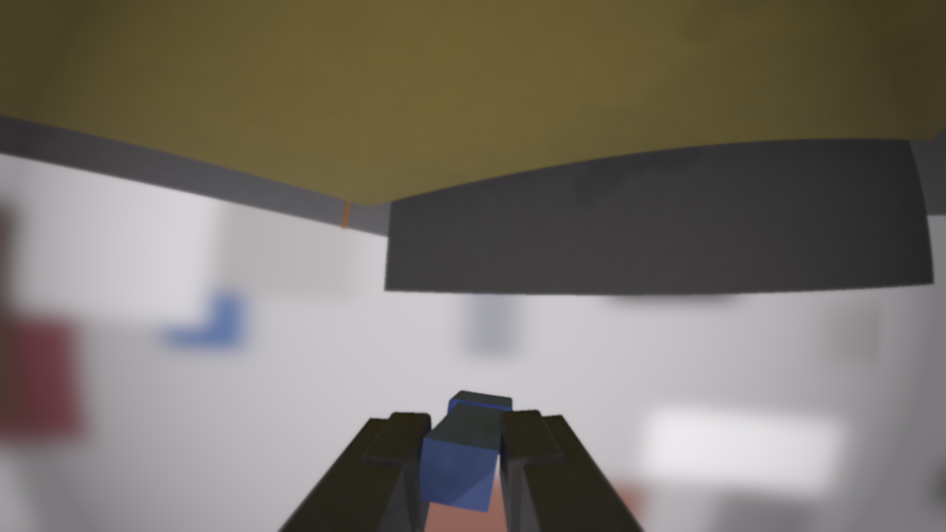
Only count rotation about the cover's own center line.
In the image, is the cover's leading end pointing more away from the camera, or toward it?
Away
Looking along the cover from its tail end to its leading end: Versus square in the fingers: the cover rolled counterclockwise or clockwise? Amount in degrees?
10 degrees clockwise
